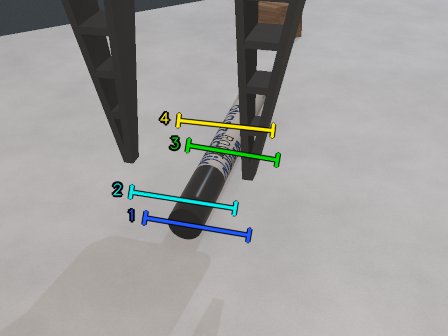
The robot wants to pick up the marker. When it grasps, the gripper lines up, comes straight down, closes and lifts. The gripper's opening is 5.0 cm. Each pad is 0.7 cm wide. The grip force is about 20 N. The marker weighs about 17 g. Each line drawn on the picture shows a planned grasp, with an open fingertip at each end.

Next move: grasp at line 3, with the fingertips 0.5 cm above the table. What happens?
It's held firmly, and lifts cleanly.
